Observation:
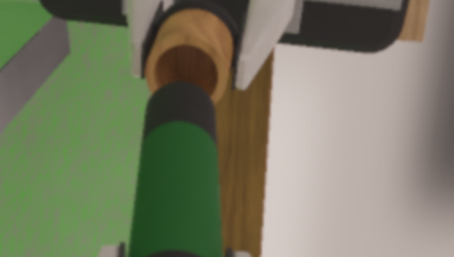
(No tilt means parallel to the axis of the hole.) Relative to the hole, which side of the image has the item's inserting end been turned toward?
Left
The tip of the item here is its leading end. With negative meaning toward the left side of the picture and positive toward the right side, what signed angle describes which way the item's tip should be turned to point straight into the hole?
+5°
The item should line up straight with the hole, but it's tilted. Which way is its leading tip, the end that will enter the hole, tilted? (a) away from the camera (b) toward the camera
a
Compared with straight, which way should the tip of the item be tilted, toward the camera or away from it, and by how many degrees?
Toward the camera, 6°
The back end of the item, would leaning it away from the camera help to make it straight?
Yes
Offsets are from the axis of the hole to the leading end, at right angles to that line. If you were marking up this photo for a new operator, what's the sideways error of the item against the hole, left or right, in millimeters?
Right, 1.2 mm
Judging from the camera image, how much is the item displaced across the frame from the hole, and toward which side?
1.2 mm toward the right
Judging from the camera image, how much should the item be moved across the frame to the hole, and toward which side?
1.2 mm toward the left
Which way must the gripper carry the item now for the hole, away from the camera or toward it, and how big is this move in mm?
Away from the camera, 2.3 mm.
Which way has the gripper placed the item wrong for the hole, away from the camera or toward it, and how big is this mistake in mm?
Toward the camera, 2.3 mm.
